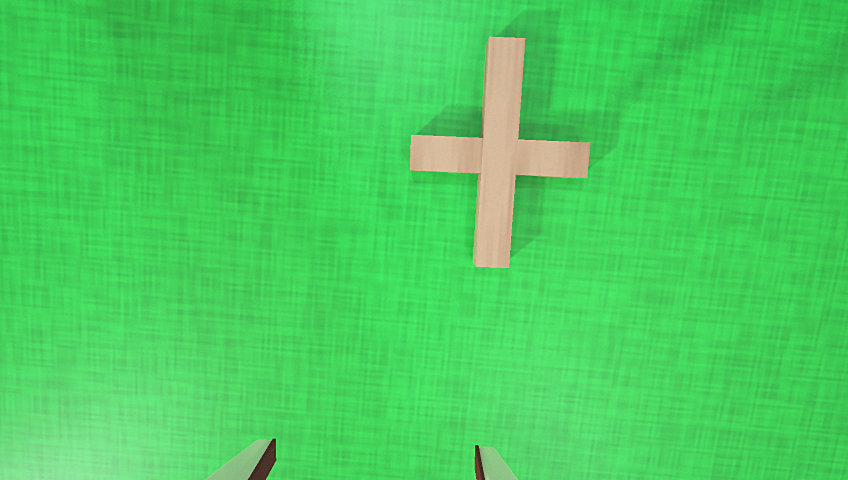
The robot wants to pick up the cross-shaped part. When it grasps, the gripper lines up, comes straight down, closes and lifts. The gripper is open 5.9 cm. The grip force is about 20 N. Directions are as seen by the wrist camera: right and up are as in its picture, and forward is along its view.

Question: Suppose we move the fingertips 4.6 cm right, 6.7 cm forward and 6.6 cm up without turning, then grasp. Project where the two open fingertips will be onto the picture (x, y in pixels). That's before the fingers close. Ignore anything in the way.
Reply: (428, 232) and (559, 236)

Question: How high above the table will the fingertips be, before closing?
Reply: 1.8 cm

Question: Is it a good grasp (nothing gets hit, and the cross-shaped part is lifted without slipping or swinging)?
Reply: No.
